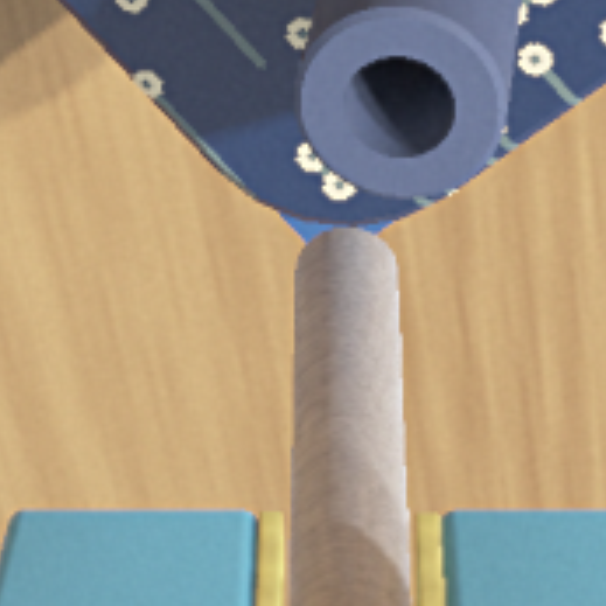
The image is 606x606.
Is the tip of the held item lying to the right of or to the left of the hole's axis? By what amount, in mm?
1.0 mm left

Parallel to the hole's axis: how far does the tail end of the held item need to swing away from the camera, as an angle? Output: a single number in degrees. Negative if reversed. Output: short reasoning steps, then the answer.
If it were straight, the held item would be seen about 30° from end-on
It's seen about 29° from end-on
Its tail end leans 30 - 29 = 1° nearer to the camera, so its tip points further from the camera
=> 1

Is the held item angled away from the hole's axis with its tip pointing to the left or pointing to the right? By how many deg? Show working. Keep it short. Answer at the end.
Tip at (346, 265)
20 mm back along its center line: (348, 499)
If it were straight, that would be at (296, 499)
The difference has a component of 50.6 px to the right
At about 24.27 px/mm, that's 50.6 / 24.27 = 2.1 mm
Its tail end leans asin(2.1 / 20) = 6° that way, so its tip points to the left
=> 6° left

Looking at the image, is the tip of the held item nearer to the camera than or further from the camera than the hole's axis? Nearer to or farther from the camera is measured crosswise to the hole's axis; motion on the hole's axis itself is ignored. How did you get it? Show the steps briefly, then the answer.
Tip at (346, 265), hole at (399, 107)
Gap along the axis ≈ 7.8 mm
Pushed straight in, it lands at (362, 188)
Its miss has a component of 86.8 px further from the camera
Scale that way ≈ 18.27 px/mm
Offset = 86.8 / 18.27 = 4.8 mm
=> further

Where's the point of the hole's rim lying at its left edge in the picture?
(343, 95)

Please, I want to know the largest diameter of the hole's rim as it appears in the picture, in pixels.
114

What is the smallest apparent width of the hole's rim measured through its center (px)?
101

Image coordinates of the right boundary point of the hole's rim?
(454, 119)

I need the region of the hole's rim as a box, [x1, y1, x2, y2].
[342, 56, 455, 158]

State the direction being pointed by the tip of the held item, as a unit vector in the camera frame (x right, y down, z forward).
[0.05, -0.36, 0.93]
